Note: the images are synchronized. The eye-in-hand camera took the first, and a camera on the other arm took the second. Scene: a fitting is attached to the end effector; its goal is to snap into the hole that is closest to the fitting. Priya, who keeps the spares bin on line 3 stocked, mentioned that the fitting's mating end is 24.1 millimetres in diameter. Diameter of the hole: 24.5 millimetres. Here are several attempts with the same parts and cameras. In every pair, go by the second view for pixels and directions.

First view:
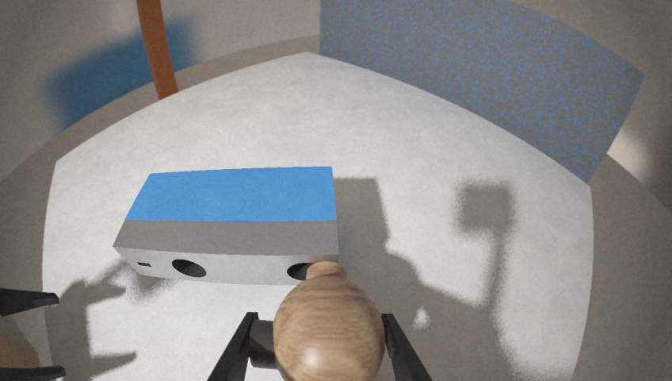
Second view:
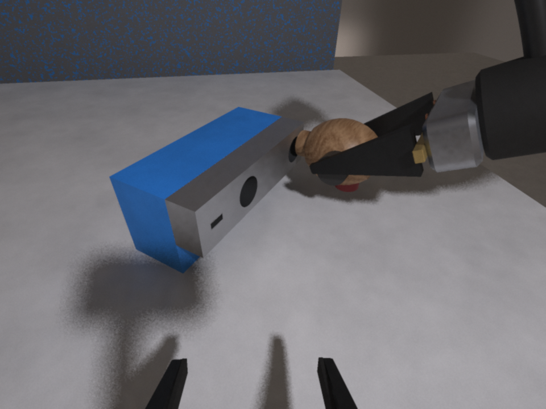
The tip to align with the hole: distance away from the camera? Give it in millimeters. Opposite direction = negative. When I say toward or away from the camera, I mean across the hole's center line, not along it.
-9
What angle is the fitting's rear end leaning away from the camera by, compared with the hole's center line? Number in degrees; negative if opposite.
-3
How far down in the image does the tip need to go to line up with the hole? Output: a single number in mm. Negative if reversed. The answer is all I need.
8
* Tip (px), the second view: (300, 142)
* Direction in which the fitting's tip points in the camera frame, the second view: [-0.86, -0.30, 0.42]

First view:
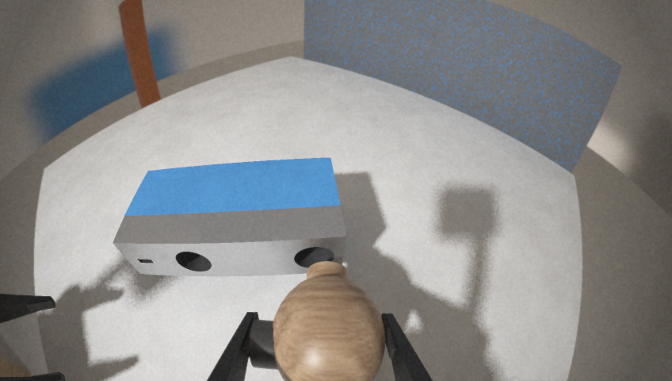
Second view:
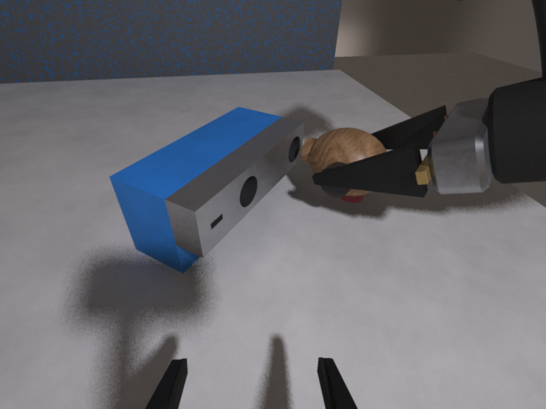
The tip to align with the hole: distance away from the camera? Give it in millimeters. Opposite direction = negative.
-6
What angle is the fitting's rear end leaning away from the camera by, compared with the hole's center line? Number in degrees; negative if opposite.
-6
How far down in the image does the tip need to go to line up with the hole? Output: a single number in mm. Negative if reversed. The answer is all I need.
3
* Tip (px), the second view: (306, 149)
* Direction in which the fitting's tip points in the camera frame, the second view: [-0.82, -0.35, 0.46]

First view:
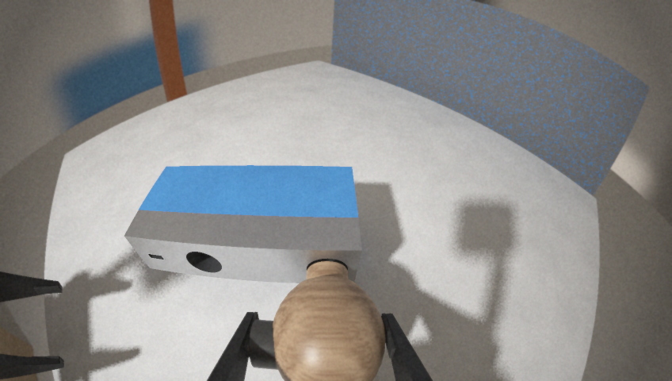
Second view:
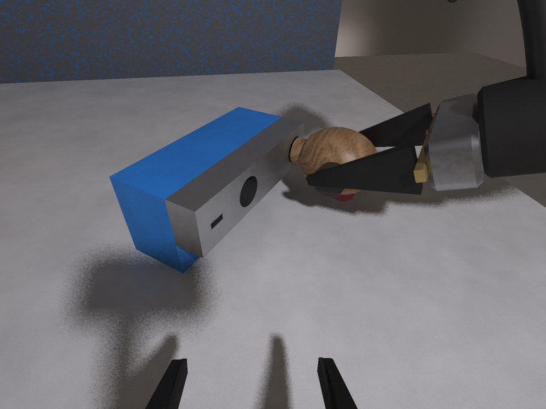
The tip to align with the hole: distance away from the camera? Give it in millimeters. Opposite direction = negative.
0
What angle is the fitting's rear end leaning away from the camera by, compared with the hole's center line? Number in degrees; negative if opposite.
0
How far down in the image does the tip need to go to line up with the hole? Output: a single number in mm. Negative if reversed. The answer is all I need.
0
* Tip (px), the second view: (295, 149)
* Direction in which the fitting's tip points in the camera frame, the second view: [-0.87, -0.31, 0.37]

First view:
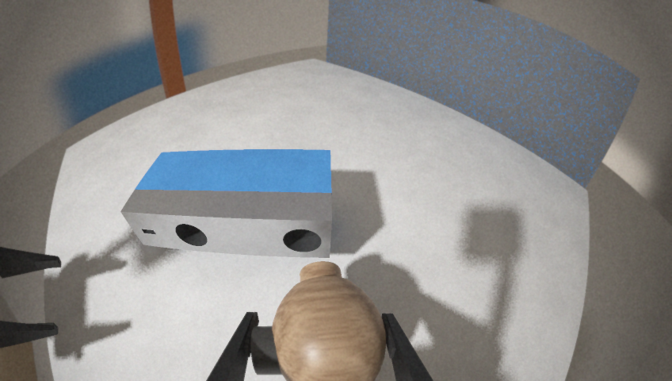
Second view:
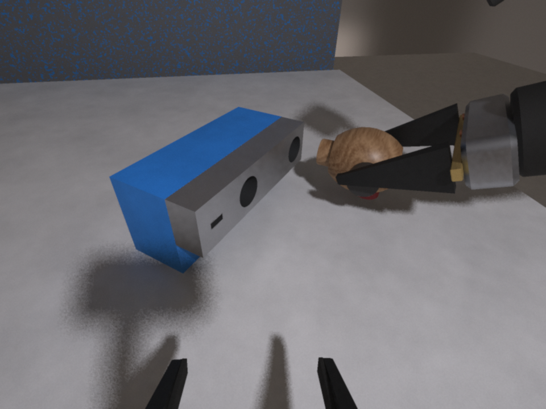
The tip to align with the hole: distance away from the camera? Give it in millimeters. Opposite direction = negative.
-11
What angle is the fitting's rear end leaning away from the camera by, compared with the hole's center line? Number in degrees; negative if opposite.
5
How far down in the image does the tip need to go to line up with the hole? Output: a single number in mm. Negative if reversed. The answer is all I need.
4
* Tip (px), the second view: (320, 151)
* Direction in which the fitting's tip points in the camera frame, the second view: [-0.92, -0.26, 0.29]

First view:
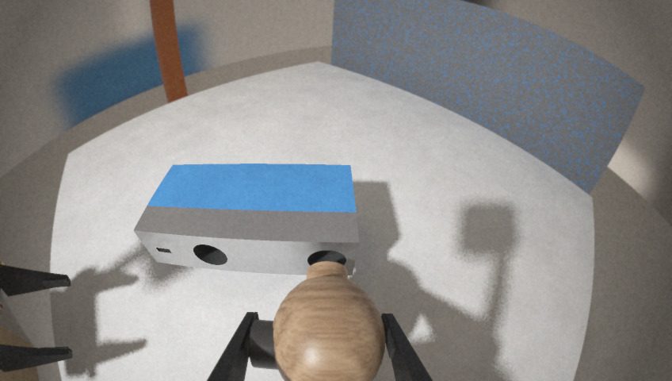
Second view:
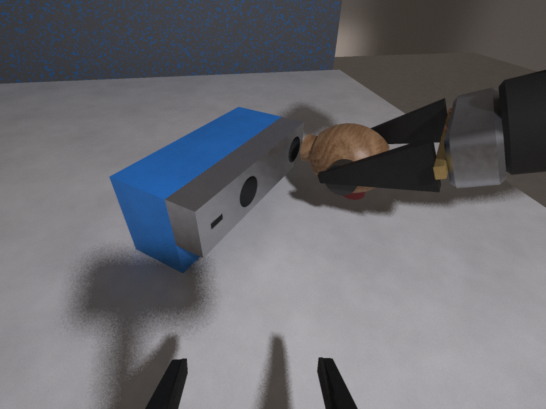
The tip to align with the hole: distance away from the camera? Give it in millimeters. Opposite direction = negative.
3
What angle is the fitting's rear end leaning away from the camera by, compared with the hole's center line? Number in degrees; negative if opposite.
0
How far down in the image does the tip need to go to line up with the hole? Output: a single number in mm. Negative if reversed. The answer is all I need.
5
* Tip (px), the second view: (305, 147)
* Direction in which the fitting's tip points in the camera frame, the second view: [-0.87, -0.31, 0.37]
